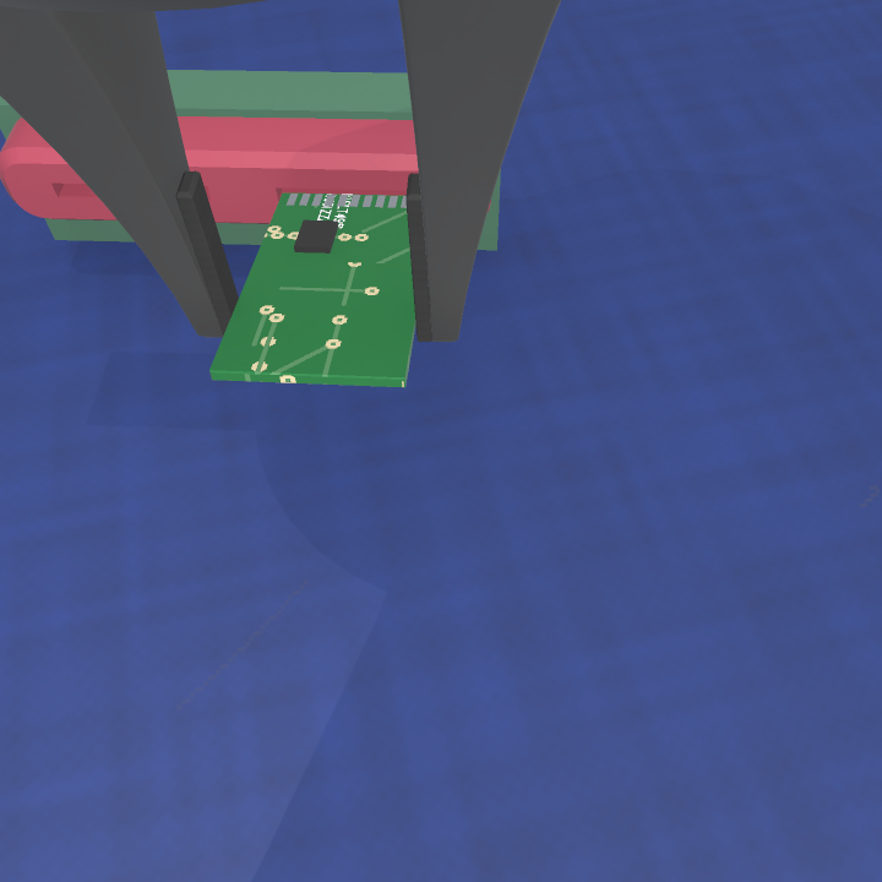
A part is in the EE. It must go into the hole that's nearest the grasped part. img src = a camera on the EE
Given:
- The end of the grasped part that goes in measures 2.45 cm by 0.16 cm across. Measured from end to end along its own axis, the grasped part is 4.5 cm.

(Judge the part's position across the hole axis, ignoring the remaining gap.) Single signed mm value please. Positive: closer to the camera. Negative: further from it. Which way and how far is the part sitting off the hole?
2

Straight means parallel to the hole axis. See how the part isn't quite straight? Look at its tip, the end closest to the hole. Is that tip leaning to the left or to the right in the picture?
Right

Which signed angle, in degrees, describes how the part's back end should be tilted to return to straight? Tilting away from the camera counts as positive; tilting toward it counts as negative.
+10°

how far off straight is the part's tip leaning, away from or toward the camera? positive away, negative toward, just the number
+10°
